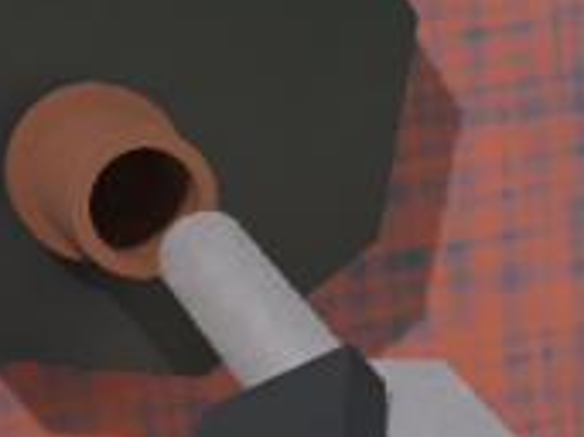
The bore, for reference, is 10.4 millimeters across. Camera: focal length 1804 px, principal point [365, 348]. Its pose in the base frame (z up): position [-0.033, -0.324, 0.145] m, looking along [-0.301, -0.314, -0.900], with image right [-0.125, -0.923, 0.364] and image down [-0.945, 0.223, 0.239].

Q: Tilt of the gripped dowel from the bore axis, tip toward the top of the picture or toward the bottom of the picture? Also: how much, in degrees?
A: Up, 14°

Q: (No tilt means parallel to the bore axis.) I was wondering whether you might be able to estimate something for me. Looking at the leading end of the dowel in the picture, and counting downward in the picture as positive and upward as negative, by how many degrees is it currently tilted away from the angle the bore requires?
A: -14°

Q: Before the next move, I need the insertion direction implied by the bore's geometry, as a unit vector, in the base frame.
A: [0.00, 0.00, -1.00]

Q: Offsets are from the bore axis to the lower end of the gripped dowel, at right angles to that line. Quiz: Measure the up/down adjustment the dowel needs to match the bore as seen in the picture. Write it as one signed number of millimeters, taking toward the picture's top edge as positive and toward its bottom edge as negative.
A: +4.7 mm

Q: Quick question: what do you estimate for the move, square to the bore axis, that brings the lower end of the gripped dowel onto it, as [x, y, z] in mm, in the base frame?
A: [5.3, 4.2, 0.0]

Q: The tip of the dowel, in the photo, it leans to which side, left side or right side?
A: left

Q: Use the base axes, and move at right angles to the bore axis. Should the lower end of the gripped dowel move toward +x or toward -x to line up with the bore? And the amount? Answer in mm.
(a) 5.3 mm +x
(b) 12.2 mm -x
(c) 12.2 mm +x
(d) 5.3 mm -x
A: a

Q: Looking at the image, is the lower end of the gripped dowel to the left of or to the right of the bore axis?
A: Right

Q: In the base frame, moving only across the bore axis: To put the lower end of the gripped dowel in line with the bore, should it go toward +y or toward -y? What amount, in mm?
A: +y, 4.2 mm

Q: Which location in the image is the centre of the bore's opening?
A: [145, 204]

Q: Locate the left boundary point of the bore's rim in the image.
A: [88, 208]

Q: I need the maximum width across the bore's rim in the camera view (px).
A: 114 px

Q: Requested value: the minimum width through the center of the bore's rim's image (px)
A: 109 px

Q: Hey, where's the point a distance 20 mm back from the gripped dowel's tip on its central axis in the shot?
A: [282, 355]

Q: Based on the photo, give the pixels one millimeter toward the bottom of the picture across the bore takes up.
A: 10.8

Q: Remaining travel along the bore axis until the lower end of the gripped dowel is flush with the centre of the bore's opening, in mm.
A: 1.2 mm

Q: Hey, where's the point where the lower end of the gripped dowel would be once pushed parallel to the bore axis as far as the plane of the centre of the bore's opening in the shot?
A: [198, 250]
